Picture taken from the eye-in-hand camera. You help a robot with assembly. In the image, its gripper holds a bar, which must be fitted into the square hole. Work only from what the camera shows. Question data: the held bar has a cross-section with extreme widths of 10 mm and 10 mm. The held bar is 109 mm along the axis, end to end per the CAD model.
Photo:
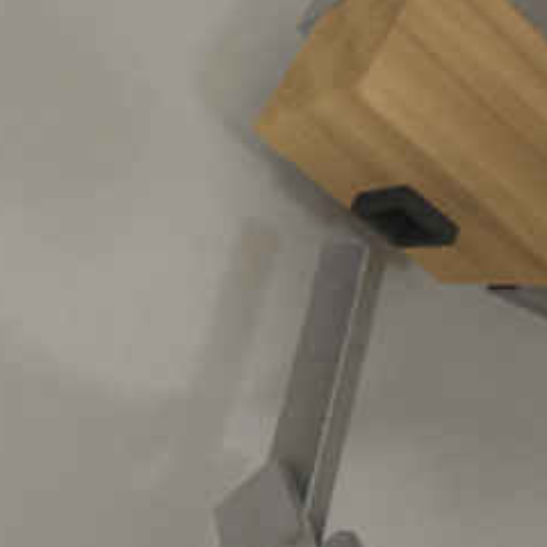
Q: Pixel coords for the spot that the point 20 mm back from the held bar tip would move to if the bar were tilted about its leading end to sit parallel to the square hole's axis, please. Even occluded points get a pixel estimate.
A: (313, 335)
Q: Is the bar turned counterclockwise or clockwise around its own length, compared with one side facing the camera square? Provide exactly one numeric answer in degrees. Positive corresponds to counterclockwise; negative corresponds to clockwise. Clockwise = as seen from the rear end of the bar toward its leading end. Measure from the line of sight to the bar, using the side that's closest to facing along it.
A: +26.0
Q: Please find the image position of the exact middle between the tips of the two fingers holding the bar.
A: (285, 518)
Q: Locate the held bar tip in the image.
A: (355, 251)
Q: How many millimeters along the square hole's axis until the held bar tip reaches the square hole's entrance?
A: 10.9 mm
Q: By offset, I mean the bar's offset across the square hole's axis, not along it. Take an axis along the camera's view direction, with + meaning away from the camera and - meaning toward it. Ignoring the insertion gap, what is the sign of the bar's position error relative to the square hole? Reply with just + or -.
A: -
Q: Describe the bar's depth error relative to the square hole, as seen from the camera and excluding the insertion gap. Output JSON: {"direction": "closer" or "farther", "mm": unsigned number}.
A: {"direction": "closer", "mm": 3.5}
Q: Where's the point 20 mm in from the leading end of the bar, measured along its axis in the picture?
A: (332, 345)
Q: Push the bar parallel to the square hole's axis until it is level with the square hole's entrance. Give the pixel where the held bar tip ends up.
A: (376, 208)
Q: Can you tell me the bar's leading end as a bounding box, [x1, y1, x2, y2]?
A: [323, 240, 387, 261]
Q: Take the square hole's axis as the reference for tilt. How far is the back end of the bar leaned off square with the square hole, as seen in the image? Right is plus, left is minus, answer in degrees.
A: 11.7°
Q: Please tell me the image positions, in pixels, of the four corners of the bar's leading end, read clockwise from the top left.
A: (323, 240), (369, 246), (387, 261), (343, 255)
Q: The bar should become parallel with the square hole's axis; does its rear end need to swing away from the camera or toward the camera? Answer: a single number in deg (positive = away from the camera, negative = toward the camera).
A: -7.8
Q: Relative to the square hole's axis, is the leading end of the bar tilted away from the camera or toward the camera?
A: Toward
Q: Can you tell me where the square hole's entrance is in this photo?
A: (399, 226)
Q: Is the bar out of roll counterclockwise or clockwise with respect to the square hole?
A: Clockwise
